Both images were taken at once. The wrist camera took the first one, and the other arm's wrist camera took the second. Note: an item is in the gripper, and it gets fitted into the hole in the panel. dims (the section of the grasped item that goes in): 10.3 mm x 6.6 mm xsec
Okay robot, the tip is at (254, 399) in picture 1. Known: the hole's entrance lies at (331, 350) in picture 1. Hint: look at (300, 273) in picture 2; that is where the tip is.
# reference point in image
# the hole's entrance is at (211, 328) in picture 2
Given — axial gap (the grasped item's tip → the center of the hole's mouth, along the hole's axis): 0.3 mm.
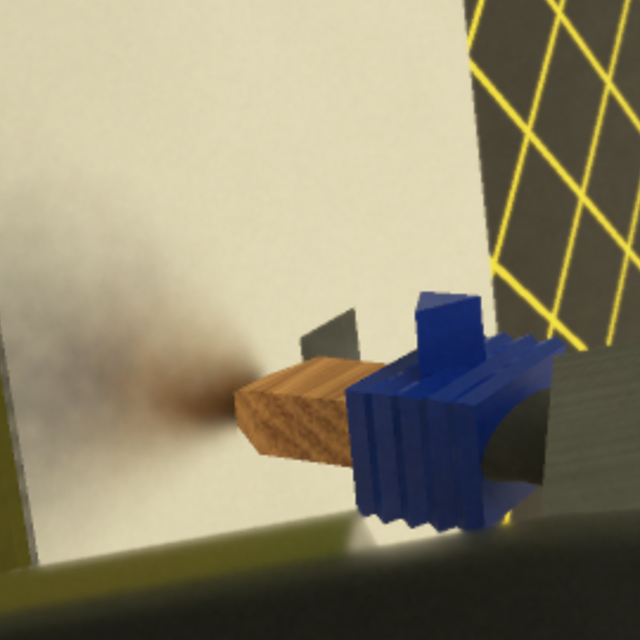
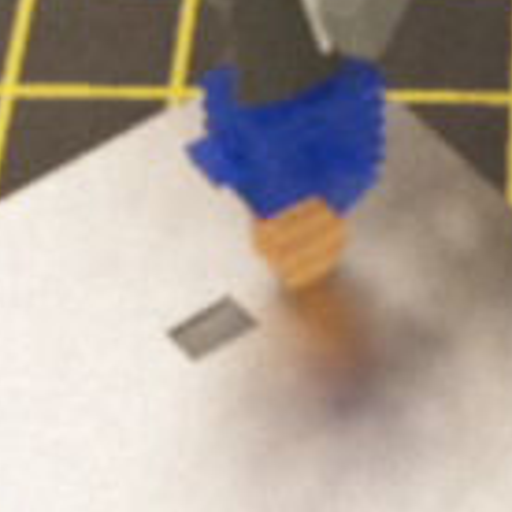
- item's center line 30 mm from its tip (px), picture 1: (502, 430)
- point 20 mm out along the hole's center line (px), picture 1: (485, 362)
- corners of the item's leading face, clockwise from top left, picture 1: (233, 392), (270, 374), (273, 406), (237, 426)
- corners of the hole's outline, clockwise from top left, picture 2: (161, 332), (229, 292), (260, 324), (192, 364)
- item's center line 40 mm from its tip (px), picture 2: (289, 24)
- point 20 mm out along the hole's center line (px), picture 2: (194, 216)
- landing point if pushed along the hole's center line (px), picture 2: (300, 275)
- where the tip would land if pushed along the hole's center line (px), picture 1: (251, 399)

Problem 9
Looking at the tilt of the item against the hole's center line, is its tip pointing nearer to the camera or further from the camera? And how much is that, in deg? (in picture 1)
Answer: further, 2 deg

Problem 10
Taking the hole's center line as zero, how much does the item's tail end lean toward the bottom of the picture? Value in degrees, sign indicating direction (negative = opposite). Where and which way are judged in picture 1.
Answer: 1

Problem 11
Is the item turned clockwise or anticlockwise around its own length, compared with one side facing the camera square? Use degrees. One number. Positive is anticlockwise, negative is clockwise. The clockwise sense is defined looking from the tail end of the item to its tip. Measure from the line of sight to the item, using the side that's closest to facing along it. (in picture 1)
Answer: 25

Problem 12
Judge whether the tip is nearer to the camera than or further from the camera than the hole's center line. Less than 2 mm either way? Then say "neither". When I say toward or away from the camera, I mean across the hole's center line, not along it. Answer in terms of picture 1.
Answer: nearer

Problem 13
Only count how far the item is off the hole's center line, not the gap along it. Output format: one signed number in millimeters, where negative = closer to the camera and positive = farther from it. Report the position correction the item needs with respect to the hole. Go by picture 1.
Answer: 12.7

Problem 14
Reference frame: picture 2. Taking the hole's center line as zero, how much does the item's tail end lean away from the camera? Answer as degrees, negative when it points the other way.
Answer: 1

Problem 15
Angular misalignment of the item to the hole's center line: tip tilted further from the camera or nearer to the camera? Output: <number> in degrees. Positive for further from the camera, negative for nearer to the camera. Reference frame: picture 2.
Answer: -1
